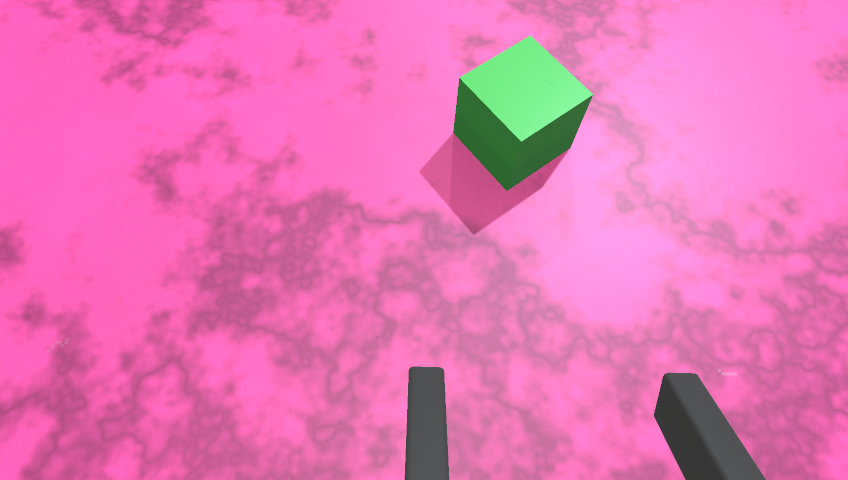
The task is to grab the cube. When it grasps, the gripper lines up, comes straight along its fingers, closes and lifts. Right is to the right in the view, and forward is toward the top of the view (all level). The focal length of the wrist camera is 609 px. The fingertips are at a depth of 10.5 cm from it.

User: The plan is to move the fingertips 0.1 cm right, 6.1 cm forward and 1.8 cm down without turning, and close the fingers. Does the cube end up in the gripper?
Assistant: No.
